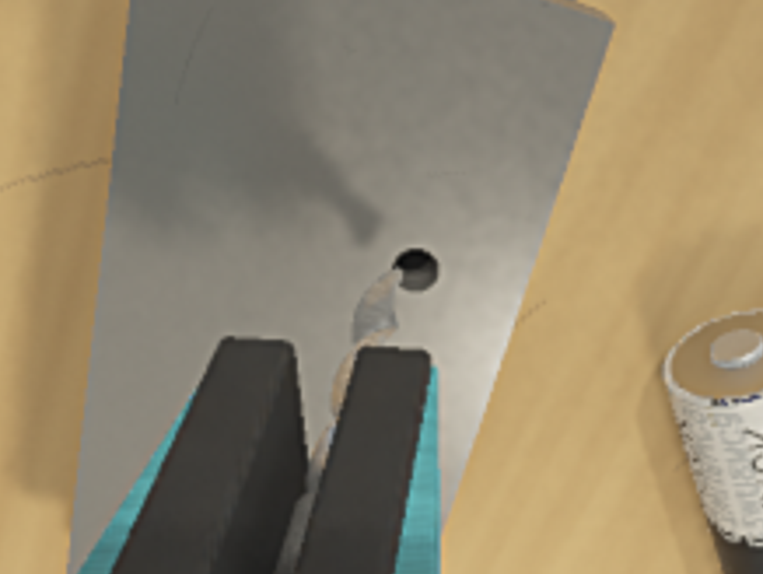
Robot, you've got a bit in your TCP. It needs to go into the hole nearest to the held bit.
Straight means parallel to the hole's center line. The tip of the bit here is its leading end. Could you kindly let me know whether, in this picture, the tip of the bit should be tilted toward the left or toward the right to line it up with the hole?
The tip should be tilted toward the left.
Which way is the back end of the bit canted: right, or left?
It's canted left.
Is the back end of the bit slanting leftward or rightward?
It slants leftward.
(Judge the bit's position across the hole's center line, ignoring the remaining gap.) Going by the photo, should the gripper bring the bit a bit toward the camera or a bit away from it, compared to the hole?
A bit away from the camera, 1.5 mm.
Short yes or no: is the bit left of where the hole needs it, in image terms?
Yes
